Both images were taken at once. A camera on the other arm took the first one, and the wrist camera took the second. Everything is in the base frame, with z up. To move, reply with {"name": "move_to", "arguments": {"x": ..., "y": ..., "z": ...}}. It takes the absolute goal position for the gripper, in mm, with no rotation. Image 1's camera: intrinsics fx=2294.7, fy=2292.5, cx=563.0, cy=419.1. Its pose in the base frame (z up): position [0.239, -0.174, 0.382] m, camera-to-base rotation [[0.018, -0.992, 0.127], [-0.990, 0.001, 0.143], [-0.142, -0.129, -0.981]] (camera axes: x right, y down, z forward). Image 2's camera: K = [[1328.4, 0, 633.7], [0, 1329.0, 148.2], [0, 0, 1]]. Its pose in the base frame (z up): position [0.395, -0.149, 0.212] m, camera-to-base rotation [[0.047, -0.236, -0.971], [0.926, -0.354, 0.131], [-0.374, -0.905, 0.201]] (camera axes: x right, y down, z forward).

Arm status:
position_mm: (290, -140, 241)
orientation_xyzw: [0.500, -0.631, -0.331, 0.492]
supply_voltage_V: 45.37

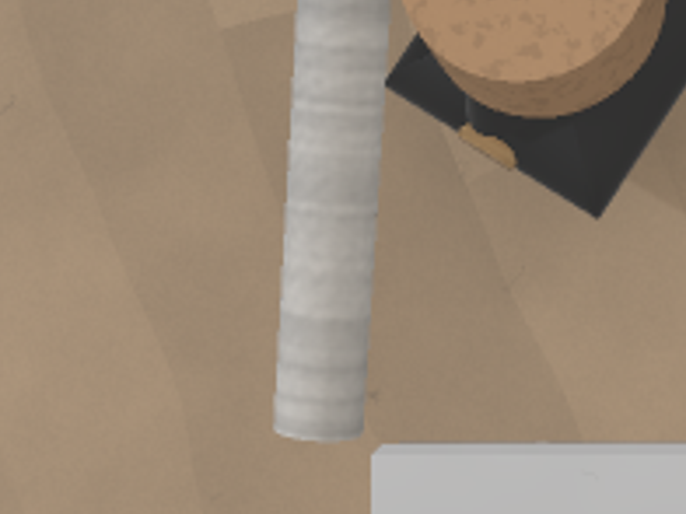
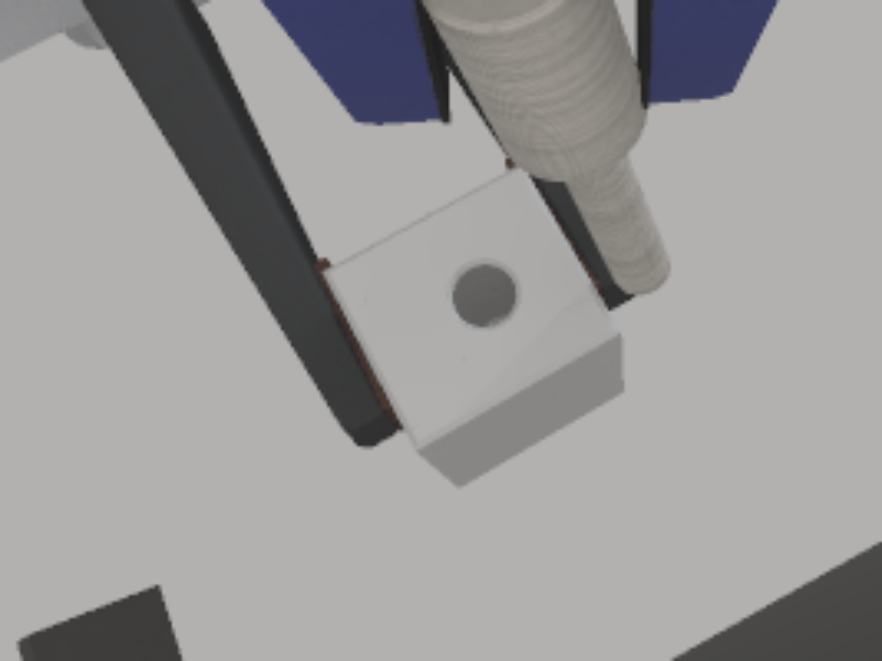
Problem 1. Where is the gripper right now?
(290, -140, 241)
